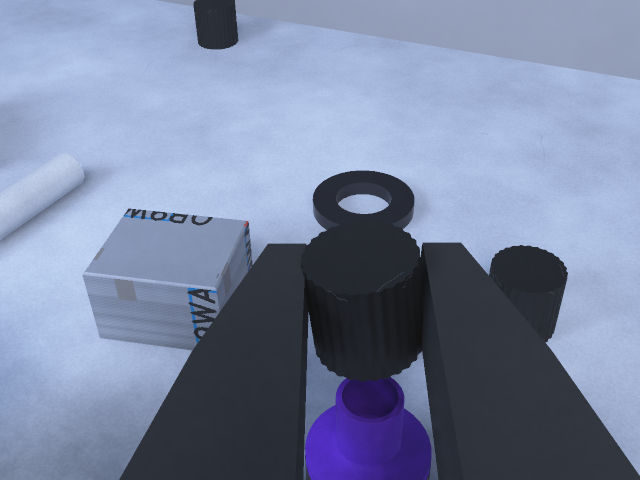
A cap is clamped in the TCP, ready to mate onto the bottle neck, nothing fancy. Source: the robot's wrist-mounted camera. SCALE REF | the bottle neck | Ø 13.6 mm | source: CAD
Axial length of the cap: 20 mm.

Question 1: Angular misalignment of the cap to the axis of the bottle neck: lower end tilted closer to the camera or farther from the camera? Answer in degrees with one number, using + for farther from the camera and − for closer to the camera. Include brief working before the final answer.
If it were straight, the cap would be seen about 45° from end-on
It's seen about 45° from end-on
Its rear end leans 45 - 45 = 0°
Answer: 0

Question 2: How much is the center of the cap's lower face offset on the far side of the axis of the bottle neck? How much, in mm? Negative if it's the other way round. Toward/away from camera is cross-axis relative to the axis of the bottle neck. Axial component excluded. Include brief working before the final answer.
Lower end at (368, 340), bottle neck at (370, 396)
Gap along the axis ≈ 13.5 mm
Pushed straight on, it lands at (367, 387)
Its miss has a component of 8.0 px farther from the camera
Scale that way ≈ 3.89 px/mm
Offset = 8.0 / 3.89 = 2.1 mm
Answer: +2.1

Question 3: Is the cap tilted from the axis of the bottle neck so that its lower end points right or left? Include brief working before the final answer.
Lower end at (368, 340)
20 mm back along its center line: (360, 257)
If it were straight, that would be at (371, 257)
The difference has a component of 11.5 px left
At about 5.8 px/mm, that's 11.5 / 5.8 = 2.0 mm
Its rear end leans asin(2.0 / 20) = 6° that way, so its lower end points right
Answer: right

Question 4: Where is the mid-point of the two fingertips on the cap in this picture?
(363, 274)

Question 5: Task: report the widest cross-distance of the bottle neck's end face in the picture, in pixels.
69 px

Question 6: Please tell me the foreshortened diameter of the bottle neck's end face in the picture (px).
53 px

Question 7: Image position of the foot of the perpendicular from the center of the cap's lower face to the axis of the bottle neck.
(371, 348)
